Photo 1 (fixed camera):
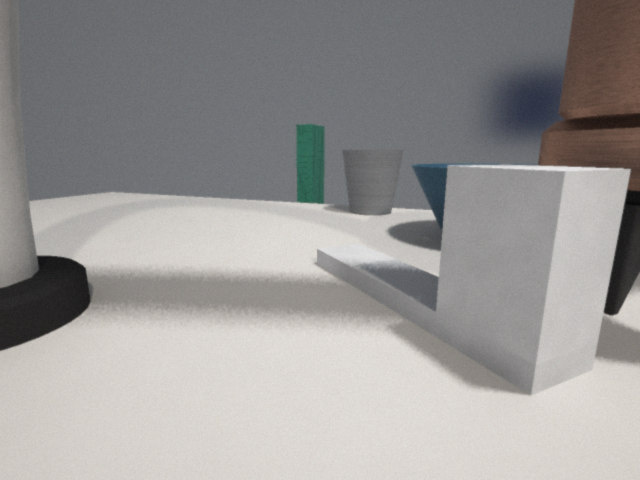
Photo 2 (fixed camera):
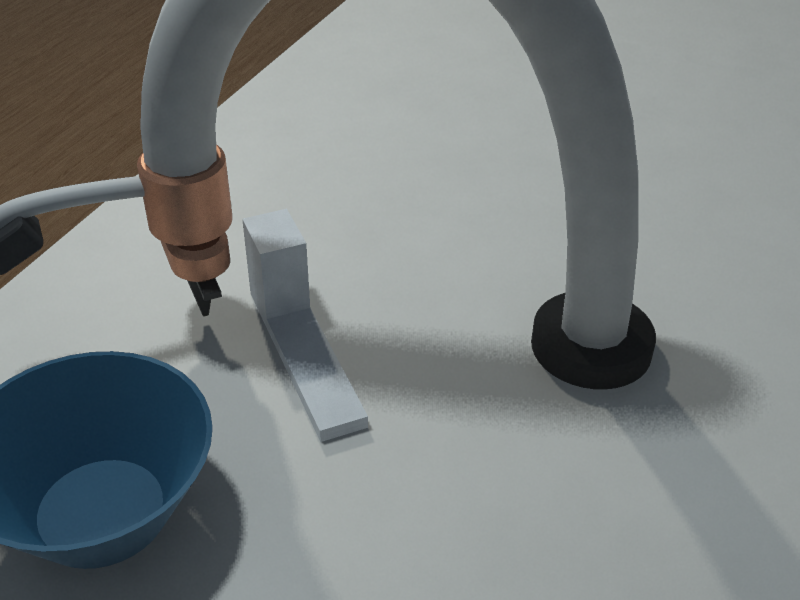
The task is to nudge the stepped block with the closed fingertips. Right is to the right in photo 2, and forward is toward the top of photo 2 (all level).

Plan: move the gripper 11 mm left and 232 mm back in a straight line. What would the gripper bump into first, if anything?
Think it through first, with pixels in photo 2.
Path of the gripper's tip: (204, 313) to (127, 577)
Height above the table: 8 mm to 8 mm
After 78 mm, the body of the gripper hits the bowl at (179, 376).
Answer: The bowl
